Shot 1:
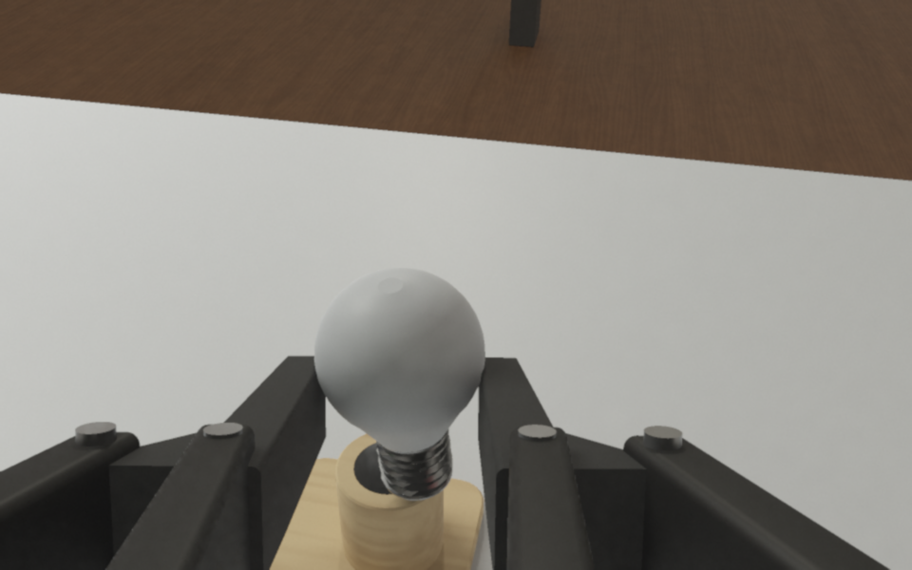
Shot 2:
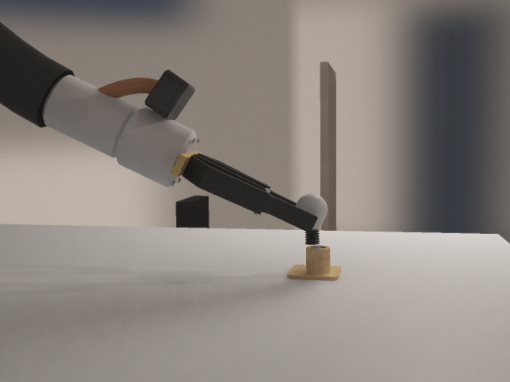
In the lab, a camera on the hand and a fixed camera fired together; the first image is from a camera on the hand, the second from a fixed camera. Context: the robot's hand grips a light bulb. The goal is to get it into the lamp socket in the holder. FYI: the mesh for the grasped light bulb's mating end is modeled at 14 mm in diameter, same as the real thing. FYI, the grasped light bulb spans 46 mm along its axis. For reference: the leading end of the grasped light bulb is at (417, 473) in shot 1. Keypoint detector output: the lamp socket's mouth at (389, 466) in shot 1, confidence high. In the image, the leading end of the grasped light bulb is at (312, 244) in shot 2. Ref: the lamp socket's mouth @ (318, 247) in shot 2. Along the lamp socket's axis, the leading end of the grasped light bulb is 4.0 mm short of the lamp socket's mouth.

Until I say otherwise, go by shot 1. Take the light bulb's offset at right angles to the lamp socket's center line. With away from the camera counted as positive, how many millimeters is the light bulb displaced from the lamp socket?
-5.8 mm
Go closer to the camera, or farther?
Farther.
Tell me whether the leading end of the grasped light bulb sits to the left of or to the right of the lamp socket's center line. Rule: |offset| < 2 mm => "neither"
Right
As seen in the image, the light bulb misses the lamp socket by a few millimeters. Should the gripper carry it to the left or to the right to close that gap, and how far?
To the left, 5.4 mm
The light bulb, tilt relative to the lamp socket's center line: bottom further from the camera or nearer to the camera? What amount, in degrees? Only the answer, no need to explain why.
1 deg further
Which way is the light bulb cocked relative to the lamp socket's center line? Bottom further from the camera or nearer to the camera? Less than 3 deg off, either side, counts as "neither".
neither
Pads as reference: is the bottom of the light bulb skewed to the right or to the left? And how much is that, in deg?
5 deg right
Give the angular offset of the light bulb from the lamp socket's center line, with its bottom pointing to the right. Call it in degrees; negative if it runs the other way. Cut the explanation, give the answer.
5
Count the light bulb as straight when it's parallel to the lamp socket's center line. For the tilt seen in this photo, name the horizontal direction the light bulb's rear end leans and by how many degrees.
Left, 5°
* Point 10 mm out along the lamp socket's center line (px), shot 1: (388, 430)
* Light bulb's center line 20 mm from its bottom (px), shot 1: (407, 399)
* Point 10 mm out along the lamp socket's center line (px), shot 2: (318, 236)
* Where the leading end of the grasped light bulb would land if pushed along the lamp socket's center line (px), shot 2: (312, 248)
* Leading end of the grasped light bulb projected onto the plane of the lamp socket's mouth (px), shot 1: (418, 487)
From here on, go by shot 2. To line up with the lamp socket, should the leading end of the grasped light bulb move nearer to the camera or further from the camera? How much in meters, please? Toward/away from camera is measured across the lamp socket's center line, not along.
0.0062 m further
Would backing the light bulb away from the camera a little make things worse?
No
